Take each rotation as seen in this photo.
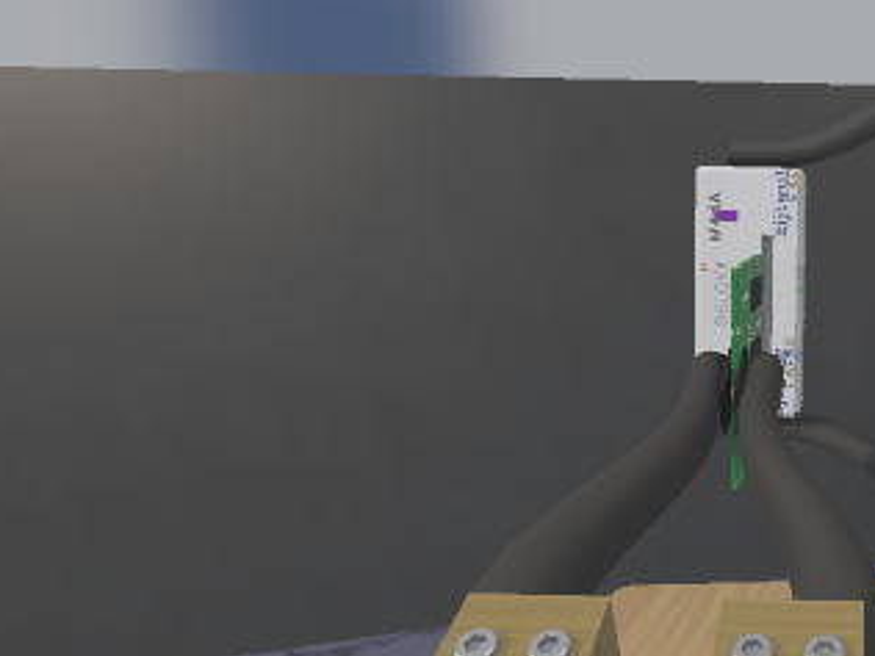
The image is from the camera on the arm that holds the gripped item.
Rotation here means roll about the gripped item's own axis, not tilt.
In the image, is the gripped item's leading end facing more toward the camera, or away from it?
away
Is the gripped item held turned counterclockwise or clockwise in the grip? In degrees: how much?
0 degrees
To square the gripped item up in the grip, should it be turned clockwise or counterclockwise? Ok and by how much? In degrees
0 degrees
